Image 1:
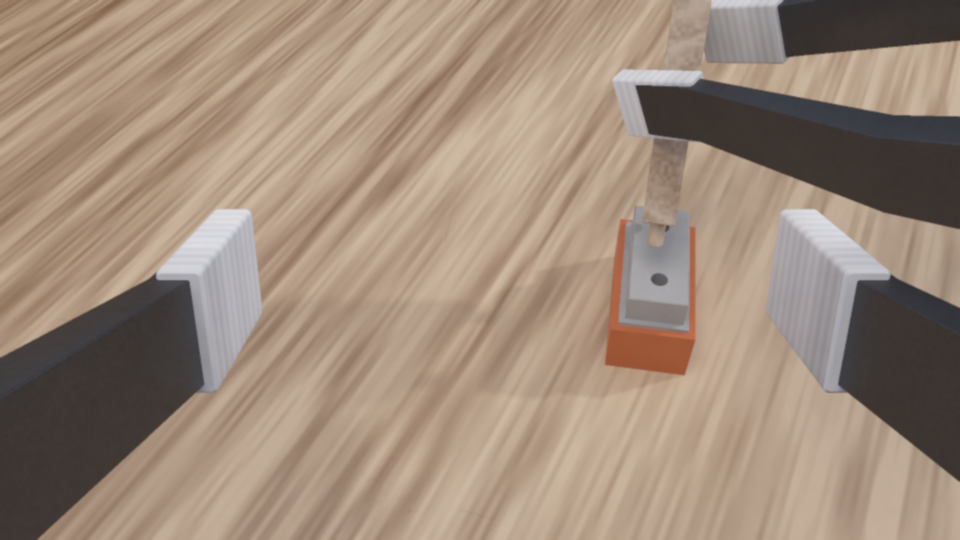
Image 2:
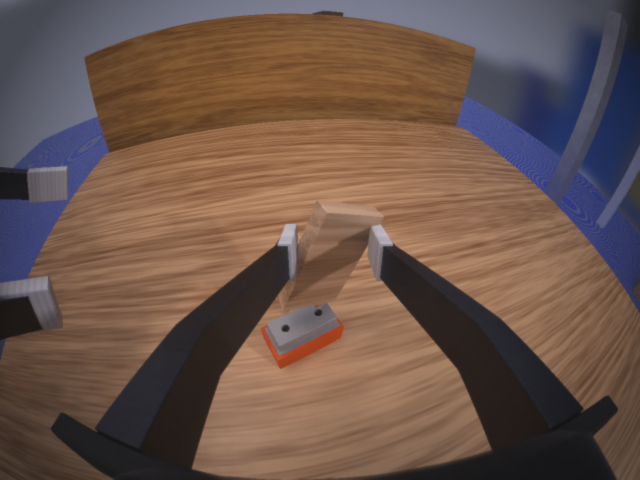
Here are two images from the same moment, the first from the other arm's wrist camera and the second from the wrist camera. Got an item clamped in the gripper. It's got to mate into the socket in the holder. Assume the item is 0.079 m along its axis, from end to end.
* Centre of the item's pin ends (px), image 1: (656, 229)
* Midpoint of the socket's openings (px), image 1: (660, 252)
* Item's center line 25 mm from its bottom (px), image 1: (666, 160)
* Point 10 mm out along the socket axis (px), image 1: (664, 232)
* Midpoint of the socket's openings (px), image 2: (302, 320)
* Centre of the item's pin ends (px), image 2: (301, 309)
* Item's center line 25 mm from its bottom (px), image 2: (314, 284)
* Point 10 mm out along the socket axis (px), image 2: (302, 313)
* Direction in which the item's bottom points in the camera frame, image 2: [-0.37, 0.78, 0.51]
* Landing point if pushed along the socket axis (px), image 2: (301, 316)
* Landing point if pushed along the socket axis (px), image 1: (652, 248)
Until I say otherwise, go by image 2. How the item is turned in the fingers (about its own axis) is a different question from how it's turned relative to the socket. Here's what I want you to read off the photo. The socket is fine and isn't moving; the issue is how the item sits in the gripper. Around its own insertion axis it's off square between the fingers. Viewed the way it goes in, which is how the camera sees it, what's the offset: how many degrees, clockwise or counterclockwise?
31 degrees counterclockwise
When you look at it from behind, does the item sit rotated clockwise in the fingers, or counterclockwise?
counterclockwise
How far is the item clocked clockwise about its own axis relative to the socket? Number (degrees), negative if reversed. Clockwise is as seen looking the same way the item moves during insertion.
3
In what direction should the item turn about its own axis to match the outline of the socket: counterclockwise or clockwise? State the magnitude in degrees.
3 deg counterclockwise
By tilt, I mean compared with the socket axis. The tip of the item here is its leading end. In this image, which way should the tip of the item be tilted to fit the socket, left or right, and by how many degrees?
Right, 19 degrees
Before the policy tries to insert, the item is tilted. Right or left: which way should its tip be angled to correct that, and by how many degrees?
Right, 19 degrees
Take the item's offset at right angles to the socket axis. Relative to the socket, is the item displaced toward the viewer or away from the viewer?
Away from the viewer
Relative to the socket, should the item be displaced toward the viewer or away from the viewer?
Toward the viewer
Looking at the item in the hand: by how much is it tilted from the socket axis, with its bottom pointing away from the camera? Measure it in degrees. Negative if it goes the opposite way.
-11
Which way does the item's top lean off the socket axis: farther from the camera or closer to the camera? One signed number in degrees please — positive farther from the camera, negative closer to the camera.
11
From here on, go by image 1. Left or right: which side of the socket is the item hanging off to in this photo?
left
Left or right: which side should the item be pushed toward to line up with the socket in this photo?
right
